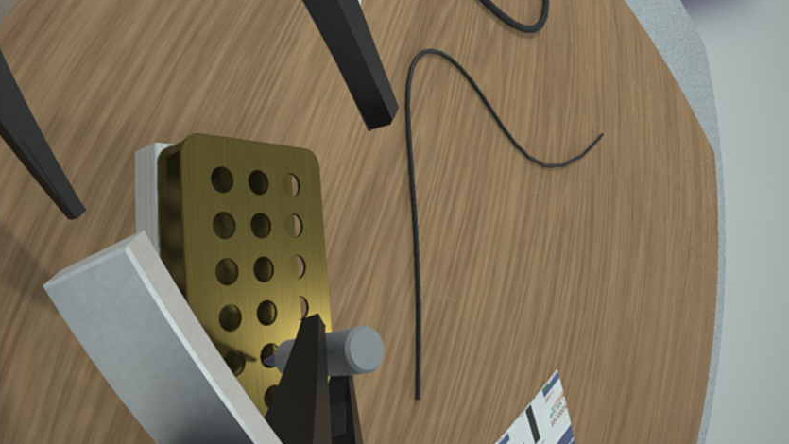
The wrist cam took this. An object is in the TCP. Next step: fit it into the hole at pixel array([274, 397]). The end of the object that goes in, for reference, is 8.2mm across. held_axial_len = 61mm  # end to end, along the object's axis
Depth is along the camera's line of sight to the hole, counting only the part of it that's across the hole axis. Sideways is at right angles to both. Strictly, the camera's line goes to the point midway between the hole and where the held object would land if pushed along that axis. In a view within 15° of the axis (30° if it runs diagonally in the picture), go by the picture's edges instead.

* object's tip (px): (265,361)
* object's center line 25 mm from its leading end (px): (299,358)
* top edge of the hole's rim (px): (276,384)
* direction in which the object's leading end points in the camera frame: [-0.54, 0.34, 0.77]
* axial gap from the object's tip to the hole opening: 2.7 mm
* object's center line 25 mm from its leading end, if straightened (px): (311,369)
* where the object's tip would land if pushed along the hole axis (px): (261,360)
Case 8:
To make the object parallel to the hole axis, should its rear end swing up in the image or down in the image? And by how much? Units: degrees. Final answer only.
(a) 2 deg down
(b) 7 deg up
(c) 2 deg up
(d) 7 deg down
d
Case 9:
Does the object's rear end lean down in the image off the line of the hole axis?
no
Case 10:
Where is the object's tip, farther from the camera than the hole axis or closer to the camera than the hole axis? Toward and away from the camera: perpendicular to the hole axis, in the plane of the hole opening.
closer
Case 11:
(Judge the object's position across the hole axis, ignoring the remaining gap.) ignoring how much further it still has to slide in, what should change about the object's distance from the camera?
make it farther
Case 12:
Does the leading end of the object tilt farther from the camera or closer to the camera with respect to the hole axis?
farther
